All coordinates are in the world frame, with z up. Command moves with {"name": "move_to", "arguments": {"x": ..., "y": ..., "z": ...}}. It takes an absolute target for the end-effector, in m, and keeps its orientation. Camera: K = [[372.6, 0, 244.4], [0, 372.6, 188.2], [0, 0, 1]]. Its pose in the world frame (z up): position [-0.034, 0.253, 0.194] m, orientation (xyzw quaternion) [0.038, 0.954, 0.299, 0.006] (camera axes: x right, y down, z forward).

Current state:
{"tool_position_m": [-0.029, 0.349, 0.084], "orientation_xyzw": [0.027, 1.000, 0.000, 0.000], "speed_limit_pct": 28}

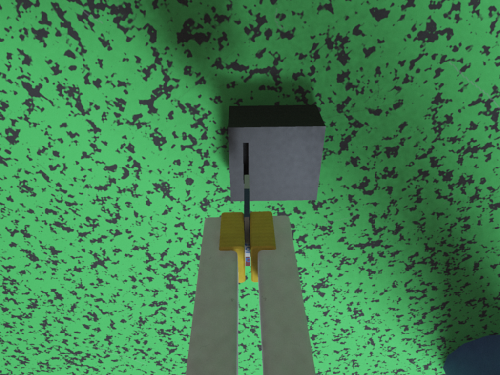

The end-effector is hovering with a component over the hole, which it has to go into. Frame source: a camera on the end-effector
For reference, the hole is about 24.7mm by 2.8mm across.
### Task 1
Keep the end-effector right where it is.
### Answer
{"name": "move_to", "arguments": {"x": -0.029, "y": 0.349, "z": 0.084}}

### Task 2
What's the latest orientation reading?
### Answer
[0.027, 1.000, 0.000, 0.000]
